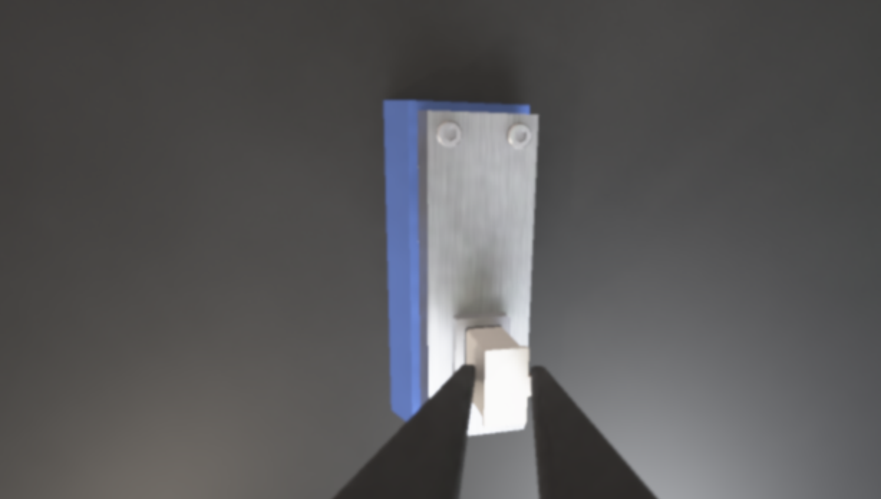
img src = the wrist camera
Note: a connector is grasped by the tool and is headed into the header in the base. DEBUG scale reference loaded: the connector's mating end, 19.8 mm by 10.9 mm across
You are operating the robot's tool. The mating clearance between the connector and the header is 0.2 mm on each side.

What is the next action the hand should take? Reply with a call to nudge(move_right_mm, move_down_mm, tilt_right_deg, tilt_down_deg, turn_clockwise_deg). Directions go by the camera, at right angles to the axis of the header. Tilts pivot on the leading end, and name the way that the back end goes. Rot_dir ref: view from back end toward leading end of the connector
nudge(0.0, 0.1, 0, 0, 0)
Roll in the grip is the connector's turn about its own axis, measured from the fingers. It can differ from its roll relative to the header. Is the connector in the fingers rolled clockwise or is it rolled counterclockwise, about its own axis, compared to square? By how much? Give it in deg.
Clockwise, 0.3°
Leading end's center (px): (484, 360)
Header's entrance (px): (483, 359)
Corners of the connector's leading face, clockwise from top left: (466, 328), (503, 326), (501, 390), (465, 393)
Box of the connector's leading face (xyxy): [465, 326, 503, 393]
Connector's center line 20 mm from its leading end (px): (505, 387)
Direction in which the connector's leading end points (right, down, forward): [-0.31, -0.31, 0.90]
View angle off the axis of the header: 26.3°
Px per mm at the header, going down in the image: 3.2
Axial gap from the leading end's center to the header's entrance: 1.2 mm
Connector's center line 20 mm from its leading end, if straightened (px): (505, 387)
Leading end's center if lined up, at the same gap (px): (484, 360)
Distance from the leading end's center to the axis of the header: 0.1 mm
